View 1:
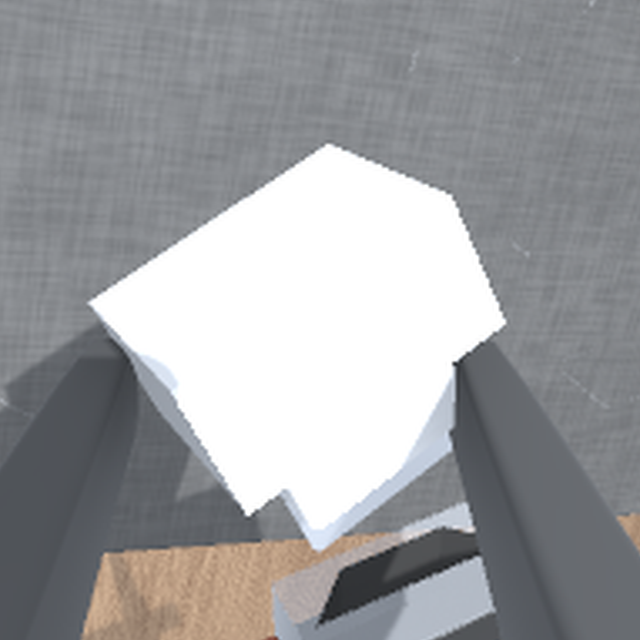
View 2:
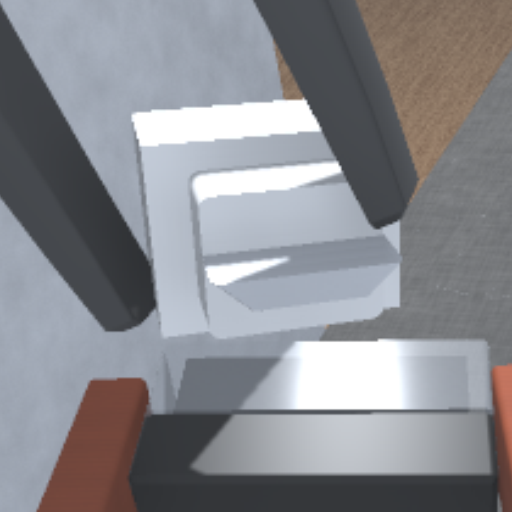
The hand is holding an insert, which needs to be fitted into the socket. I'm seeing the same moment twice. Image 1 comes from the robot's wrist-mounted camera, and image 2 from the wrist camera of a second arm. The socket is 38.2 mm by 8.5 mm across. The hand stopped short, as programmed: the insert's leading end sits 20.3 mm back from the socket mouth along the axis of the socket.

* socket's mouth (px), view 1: (404, 564)
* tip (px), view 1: (385, 487)
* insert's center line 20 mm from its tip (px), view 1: (336, 395)
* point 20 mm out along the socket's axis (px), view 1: (407, 481)
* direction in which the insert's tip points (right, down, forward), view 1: [0.39, 0.79, 0.46]
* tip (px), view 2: (311, 288)
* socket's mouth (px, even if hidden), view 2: (327, 379)
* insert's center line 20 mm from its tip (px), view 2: (285, 242)
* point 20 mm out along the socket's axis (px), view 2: (336, 288)
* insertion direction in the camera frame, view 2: [-0.04, 0.65, -0.76]
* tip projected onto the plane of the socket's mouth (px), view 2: (300, 380)
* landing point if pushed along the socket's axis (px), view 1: (383, 572)
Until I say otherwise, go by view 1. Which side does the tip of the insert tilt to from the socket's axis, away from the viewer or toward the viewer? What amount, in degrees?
2° toward
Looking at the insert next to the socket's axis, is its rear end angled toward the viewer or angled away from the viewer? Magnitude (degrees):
2° away
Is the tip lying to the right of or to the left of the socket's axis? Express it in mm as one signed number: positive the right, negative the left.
-3
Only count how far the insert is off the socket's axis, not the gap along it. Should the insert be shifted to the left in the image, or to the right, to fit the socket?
It should be shifted to the right.
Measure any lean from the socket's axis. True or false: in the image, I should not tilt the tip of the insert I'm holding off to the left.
False
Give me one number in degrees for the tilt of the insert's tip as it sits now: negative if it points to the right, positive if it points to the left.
-23°
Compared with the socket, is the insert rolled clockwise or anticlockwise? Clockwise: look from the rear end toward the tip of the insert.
anticlockwise
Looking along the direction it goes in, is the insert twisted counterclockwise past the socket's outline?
Yes.
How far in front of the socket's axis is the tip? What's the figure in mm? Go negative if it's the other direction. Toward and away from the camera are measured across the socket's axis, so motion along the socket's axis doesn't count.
2
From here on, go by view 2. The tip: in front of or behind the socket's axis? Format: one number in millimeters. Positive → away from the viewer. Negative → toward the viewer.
1
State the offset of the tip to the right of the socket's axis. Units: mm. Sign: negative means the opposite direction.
-4
